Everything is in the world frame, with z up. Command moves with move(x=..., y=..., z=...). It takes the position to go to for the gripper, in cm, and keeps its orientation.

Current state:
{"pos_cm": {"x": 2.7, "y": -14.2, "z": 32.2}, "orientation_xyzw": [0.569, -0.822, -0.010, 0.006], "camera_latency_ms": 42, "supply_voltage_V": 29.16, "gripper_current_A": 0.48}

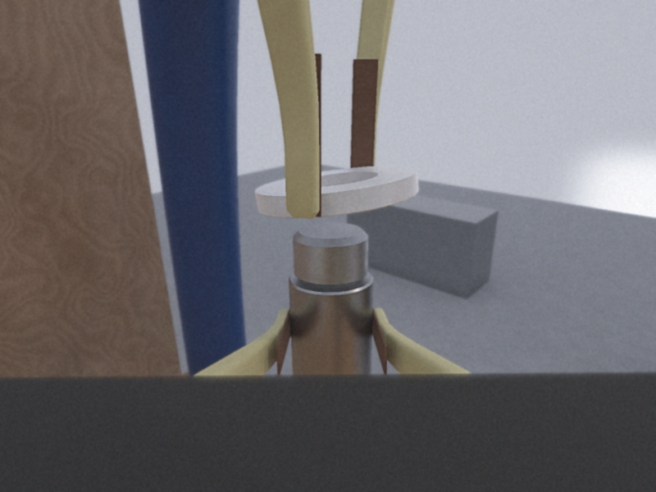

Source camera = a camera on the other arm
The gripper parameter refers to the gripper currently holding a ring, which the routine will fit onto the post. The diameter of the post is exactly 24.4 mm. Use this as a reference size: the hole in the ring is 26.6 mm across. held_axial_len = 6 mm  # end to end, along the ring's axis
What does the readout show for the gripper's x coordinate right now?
2.7 cm
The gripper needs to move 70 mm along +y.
move(x=2.7, y=-7.2, z=32.2)
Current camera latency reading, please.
42 ms
